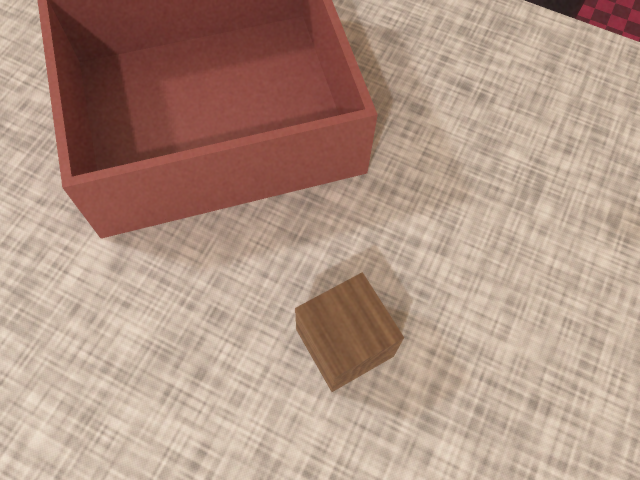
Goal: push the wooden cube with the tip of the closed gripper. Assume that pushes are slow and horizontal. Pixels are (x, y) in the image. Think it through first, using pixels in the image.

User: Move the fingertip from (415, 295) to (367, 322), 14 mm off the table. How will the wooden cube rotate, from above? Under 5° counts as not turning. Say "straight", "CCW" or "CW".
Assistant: Center of mass: (346, 333)
The line of the push goes through the center of mass.
That leaves almost no lever to turn it.
Answer: straight
